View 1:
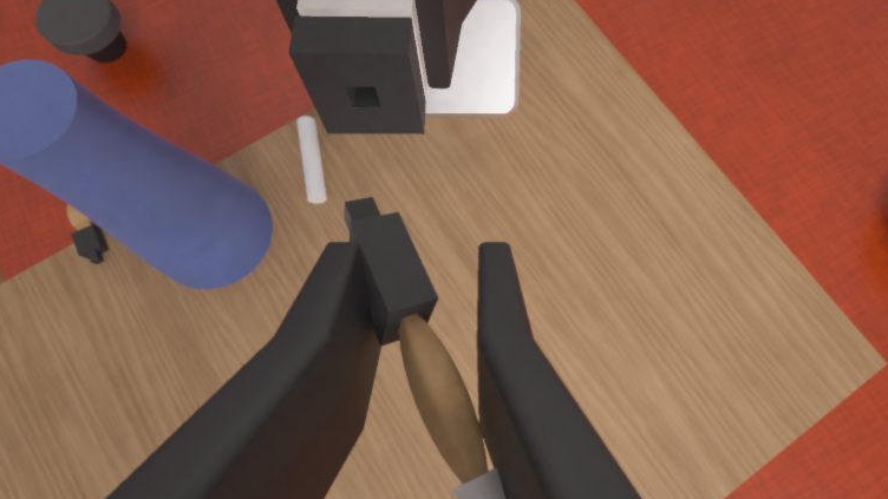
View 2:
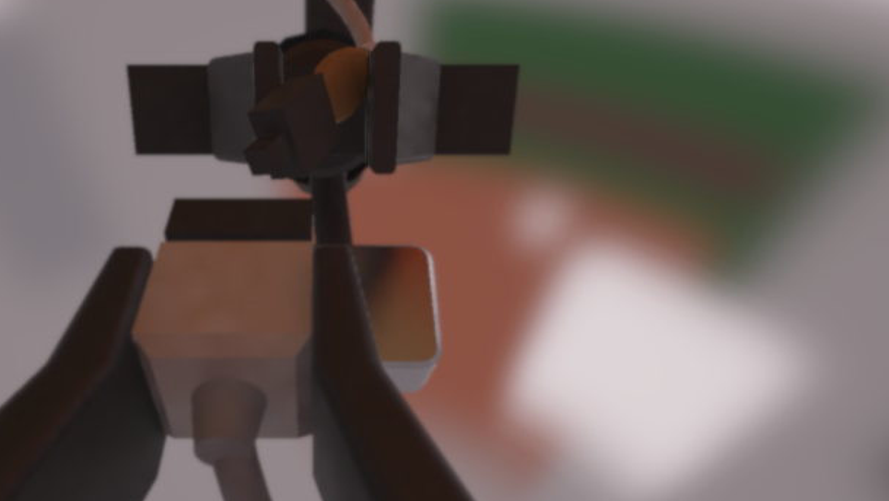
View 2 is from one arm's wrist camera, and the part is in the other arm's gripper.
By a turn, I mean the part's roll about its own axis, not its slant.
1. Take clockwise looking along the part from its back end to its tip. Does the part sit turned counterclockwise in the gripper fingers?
no

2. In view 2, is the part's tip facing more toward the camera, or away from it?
toward
